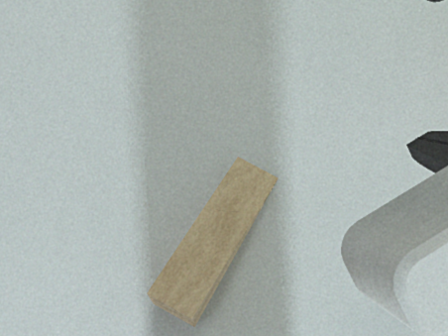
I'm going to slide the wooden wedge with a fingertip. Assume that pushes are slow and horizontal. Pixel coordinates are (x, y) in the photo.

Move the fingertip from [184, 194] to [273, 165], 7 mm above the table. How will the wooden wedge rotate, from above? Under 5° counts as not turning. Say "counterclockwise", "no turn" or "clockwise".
clockwise
